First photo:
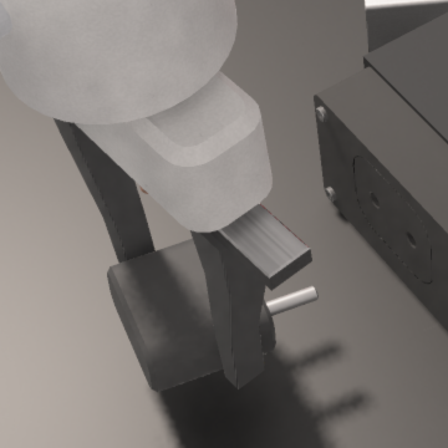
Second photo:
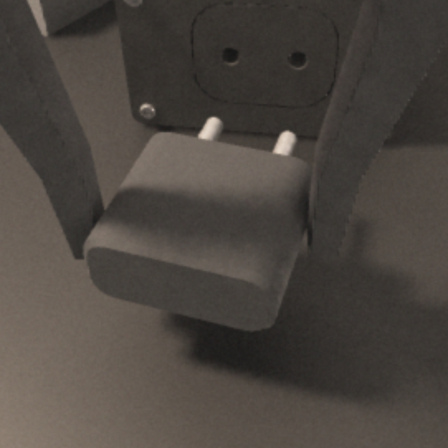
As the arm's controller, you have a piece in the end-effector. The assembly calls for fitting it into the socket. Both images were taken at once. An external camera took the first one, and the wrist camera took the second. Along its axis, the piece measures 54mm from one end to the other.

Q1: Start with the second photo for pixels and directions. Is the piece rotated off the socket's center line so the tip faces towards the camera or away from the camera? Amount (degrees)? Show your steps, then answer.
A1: If it were straight, the piece would be seen about 40° from end-on
It's seen about 39° from end-on
Its tail end leans 40 - 39 = 1° towards the camera, so its tip points away from the camera
=> away, 1 degree

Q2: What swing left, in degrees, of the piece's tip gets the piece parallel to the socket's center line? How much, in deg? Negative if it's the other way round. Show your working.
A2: Tip at x=251, y=130
50 mm back along its center line: x=183, y=273
If it were straight, that would be at x=225, y=287
The difference has a component of 43.5 px left
At about 4.93 px/mm, that's 43.5 / 4.93 = 8.8 mm
Its tail end leans asin(8.8 / 50) = 10° that way, so its tip points right
=> 10

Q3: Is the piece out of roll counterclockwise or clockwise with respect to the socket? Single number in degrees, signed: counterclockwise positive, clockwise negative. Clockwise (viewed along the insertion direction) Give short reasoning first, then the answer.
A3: Across its tip, its midline runs from x=207, y=122 to x=296, y=139
Matched to the socket, that would run from x=207, y=122 to x=296, y=139
So it's rolled about 0°
=> 0

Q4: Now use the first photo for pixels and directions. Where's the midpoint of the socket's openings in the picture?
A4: x=392, y=219

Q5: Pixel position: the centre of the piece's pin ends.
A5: x=303, y=269

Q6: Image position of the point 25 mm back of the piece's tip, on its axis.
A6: x=224, y=296

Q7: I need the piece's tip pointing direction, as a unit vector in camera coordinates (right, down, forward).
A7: [0.93, -0.30, 0.19]

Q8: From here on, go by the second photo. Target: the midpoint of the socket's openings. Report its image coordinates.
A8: x=263, y=58

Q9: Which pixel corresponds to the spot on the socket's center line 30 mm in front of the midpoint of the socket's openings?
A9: x=252, y=126

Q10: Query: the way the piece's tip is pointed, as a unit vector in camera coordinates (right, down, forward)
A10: [0.29, -0.69, 0.66]

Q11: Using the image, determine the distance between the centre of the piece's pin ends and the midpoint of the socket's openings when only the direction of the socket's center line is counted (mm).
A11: 31.5 mm

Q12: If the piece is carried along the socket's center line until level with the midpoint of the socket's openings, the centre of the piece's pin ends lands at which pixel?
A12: x=264, y=58

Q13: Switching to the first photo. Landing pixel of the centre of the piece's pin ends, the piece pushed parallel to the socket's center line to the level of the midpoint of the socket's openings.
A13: x=392, y=219
